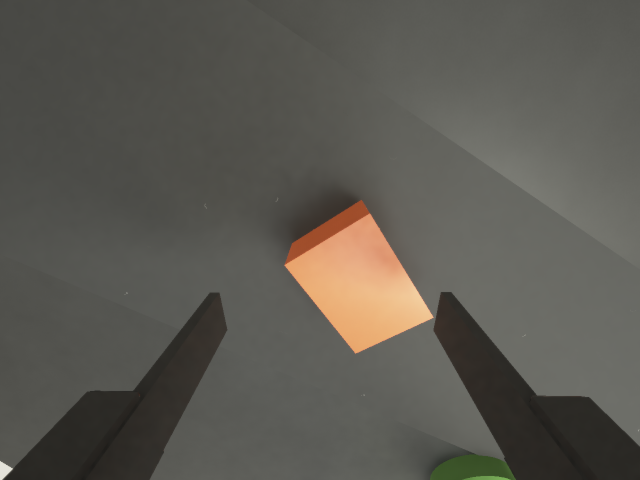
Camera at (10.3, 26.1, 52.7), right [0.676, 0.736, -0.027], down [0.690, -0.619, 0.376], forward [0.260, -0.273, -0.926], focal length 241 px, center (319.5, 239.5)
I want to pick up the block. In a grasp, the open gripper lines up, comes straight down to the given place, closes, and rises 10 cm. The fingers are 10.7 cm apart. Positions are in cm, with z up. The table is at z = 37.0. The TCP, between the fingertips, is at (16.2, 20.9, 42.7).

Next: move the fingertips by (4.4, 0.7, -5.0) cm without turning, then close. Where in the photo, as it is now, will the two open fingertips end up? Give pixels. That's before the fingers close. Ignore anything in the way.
(302, 297) and (449, 297)

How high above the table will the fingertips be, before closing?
0.8 cm

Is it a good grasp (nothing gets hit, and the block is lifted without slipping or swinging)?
Yes.

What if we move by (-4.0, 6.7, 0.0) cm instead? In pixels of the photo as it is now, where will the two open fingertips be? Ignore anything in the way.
(252, 157) and (530, 151)

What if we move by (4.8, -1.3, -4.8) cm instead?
(287, 316) and (429, 316)

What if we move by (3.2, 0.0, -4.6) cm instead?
(283, 296) and (433, 295)

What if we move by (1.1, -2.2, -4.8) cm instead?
(243, 293) and (390, 293)
